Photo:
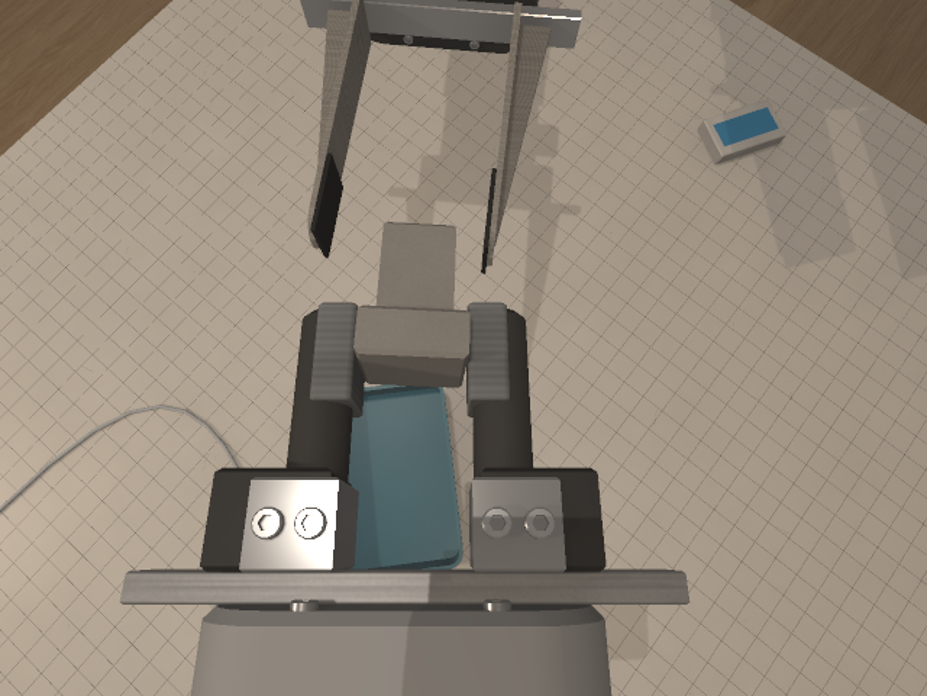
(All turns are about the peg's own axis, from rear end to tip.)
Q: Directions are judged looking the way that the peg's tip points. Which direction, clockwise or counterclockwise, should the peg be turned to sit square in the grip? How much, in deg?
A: counterclockwise, 3°

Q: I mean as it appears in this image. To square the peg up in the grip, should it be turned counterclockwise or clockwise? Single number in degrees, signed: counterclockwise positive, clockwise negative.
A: 3

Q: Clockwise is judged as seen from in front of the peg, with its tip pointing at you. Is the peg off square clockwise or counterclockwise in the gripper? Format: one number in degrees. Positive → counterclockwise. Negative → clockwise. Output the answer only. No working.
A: 3

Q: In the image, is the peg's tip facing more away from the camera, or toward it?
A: away
